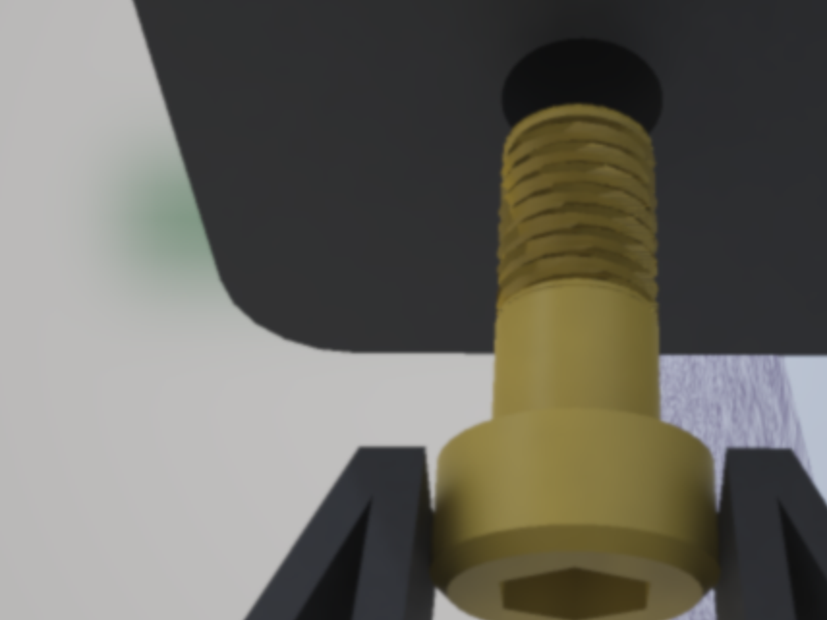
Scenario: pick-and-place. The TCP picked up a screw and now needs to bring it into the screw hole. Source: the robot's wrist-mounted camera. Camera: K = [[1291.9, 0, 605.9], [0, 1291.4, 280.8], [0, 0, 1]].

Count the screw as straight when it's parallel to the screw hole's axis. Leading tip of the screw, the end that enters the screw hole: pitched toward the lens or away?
Toward the lens
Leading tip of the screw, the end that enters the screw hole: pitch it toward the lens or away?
Away
